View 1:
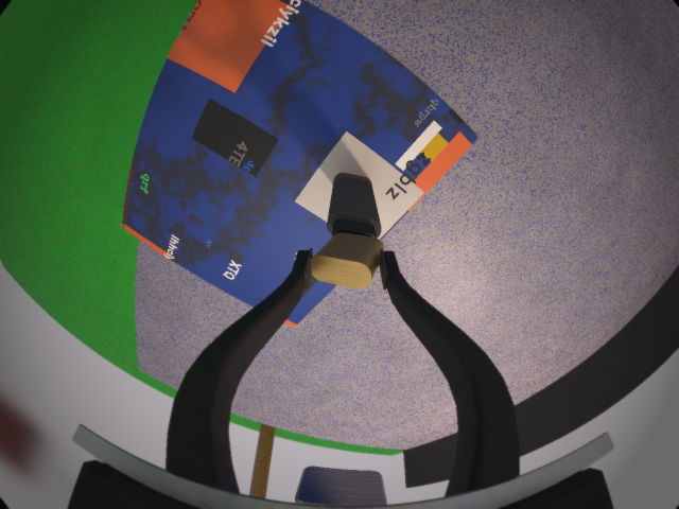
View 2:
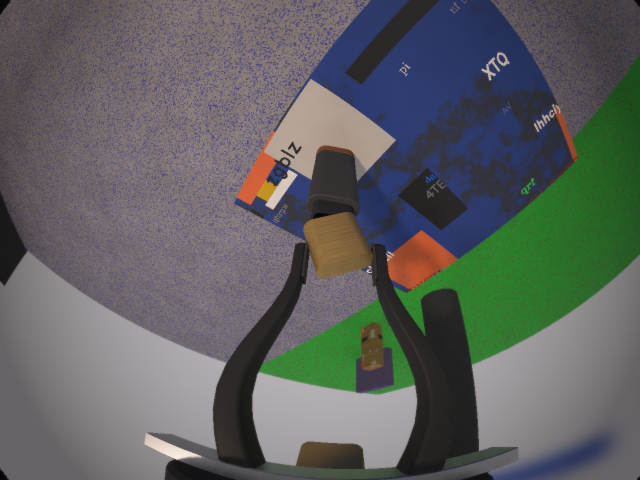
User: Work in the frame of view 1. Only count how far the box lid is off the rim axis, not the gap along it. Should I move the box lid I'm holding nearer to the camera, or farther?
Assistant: I should move it nearer.
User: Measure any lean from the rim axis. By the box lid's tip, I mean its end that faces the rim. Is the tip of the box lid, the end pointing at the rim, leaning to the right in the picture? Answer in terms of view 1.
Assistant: Yes
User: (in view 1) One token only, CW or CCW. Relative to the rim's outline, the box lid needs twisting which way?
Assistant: CW
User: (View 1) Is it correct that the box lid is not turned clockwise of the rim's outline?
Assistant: Yes
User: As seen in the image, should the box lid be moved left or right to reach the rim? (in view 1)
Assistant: Left
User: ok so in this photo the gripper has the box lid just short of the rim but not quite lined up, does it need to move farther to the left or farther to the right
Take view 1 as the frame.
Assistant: farther to the left
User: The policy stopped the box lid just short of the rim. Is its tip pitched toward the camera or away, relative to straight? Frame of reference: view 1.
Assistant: Its tip is pitched away from the camera.
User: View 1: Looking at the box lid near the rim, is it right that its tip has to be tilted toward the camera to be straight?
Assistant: Yes
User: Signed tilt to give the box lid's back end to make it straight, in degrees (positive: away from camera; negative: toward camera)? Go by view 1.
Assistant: +9°
